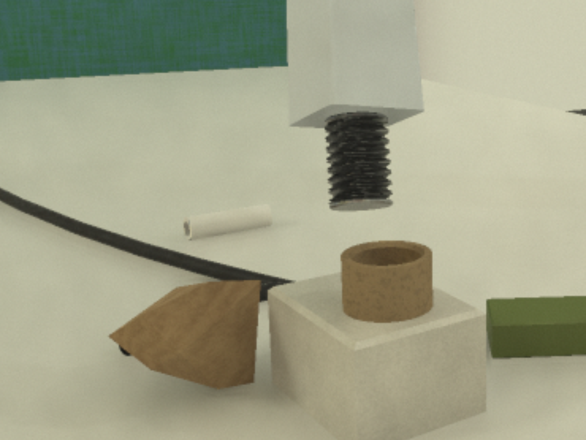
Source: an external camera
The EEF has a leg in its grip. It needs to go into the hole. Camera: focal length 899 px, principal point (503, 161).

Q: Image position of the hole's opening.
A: (386, 253)
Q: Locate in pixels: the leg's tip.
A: (361, 207)
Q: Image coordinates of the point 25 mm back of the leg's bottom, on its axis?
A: (355, 106)
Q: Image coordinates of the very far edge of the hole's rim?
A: (386, 243)
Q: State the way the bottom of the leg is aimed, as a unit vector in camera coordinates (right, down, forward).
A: [0.08, 0.98, -0.15]
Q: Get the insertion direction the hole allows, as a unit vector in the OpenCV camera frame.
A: [0.00, 0.98, 0.21]
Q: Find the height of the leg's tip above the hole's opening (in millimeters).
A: 12.3
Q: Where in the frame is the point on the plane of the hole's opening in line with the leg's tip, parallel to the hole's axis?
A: (363, 255)
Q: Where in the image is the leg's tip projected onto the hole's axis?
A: (385, 205)
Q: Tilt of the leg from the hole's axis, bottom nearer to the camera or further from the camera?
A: nearer
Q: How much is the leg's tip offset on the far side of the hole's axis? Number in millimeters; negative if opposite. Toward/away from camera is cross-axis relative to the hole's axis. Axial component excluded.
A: -1.0
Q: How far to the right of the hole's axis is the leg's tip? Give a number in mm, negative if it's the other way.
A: -5.8
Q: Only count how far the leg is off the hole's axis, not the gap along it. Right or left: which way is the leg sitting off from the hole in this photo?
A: left
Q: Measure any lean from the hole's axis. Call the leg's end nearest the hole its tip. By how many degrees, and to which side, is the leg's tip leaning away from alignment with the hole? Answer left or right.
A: 1.9 degrees, right
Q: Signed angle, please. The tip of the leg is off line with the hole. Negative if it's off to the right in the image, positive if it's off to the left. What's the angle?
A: -1.9°
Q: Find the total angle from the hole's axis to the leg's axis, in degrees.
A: 21.3
